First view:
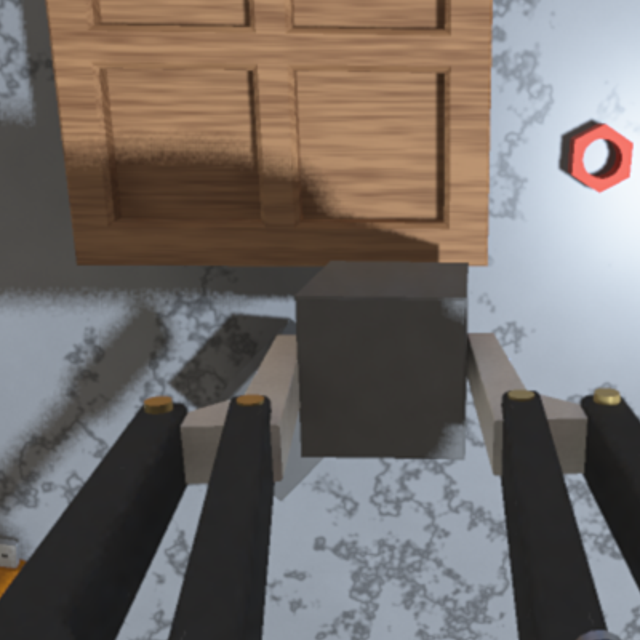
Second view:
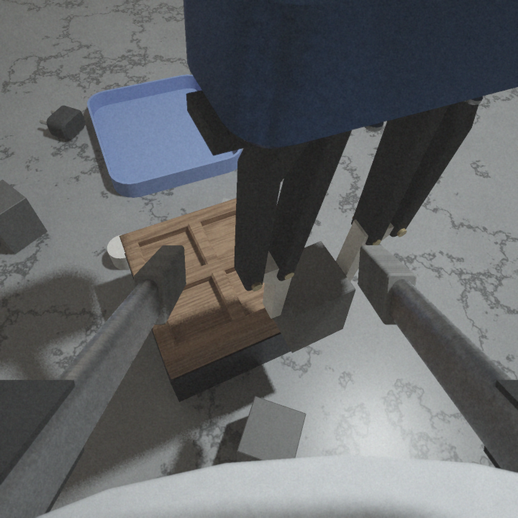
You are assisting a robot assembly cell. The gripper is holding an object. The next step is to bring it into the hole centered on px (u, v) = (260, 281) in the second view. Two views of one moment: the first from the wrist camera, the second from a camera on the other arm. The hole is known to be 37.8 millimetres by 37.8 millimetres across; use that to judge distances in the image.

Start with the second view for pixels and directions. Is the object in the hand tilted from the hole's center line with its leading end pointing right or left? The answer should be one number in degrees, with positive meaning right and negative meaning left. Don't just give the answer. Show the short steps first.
Leading end at (303, 317)
30 mm back along its center line: (306, 292)
If it were straight, that would be at (310, 293)
The difference has a component of 3.7 px left
At about 1.85 px/mm, that's 3.7 / 1.85 = 2.0 mm
Its back end leans asin(2.0 / 30) = 4° that way, so its leading end points right
Final answer: 4
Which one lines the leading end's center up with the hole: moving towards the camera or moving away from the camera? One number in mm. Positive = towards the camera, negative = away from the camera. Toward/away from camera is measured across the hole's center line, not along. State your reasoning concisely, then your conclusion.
Leading end at (303, 317), hole at (260, 281)
Gap along the axis ≈ 17.2 mm
Pushed straight in, it lands at (300, 329)
Its miss has a component of 40.8 px towards the camera
Scale that way ≈ 1.34 px/mm
Offset = 40.8 / 1.34 = 30.4 mm
Final answer: -30.4
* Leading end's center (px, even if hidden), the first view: (400, 328)
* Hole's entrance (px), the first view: (370, 149)
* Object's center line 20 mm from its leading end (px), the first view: (393, 347)
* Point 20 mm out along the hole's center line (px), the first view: (366, 155)
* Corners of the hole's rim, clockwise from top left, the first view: (292, 70), (445, 72), (444, 223), (299, 223)
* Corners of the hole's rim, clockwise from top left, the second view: (224, 269), (272, 251), (297, 293), (247, 314)
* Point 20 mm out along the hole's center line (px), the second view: (261, 265)
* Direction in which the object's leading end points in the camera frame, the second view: [0.02, 0.57, 0.82]
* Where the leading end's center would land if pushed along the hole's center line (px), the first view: (401, 312)
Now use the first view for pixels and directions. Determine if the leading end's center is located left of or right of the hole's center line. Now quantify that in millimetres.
7.0 mm right
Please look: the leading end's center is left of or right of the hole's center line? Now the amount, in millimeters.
7.0 mm right
